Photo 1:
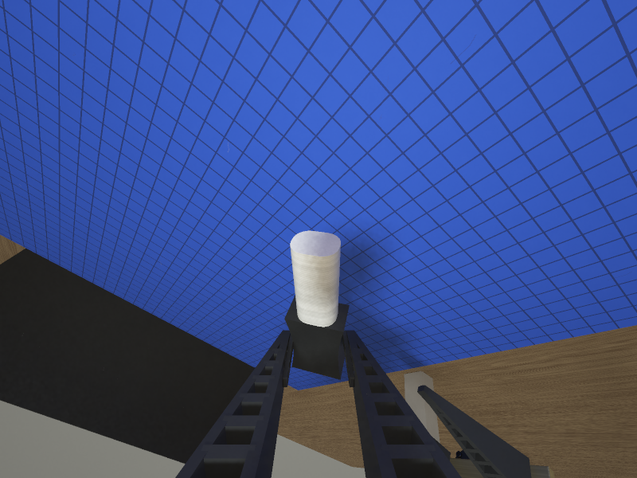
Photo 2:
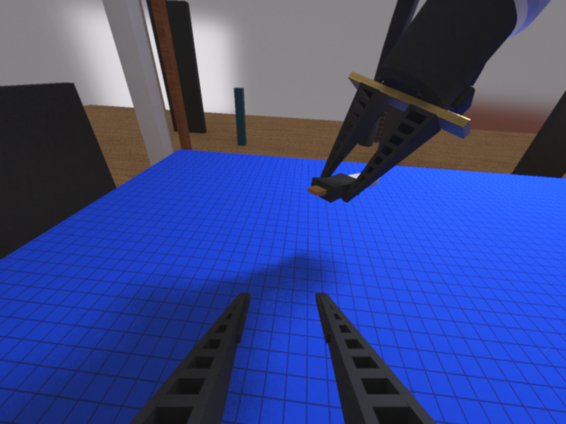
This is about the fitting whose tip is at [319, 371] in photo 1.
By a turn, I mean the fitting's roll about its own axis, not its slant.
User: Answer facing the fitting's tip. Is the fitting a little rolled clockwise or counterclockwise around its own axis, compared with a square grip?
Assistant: counterclockwise
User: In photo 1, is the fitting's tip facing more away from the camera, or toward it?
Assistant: away
